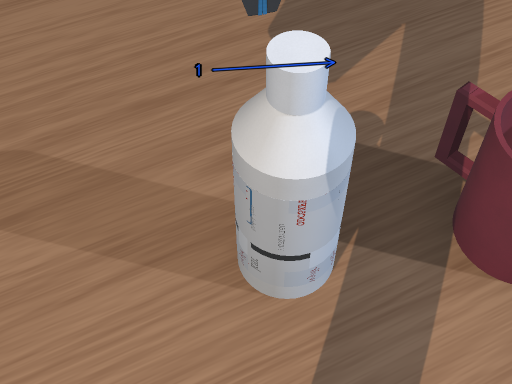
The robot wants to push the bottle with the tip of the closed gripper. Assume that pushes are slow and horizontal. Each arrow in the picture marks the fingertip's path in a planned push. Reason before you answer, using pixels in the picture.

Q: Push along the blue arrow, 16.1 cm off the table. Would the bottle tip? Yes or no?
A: Center of mass: [289, 189]
Path: [212, 70] to [334, 62]
The push is 16.1 cm up, and the edge of the base is 3.1 cm past the center of mass.
Tipping takes table friction over about 0.2, and most tables have more.
Answer: Yes
